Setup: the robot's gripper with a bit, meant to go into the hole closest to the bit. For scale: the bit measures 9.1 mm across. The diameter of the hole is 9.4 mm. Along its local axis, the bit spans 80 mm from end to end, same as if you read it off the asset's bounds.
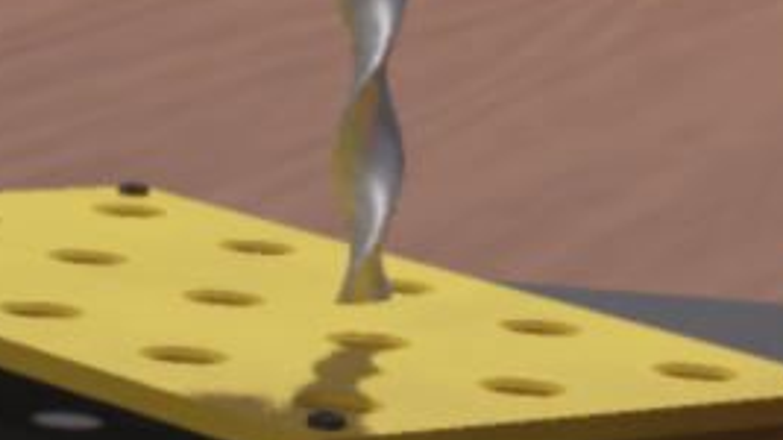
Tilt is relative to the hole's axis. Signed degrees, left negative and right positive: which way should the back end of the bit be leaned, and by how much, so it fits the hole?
+3°

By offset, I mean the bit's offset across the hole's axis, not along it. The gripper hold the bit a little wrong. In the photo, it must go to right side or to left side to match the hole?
Right side

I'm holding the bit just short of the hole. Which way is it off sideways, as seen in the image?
Left.

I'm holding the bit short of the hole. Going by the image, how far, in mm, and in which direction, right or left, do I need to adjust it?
0.9 mm, right
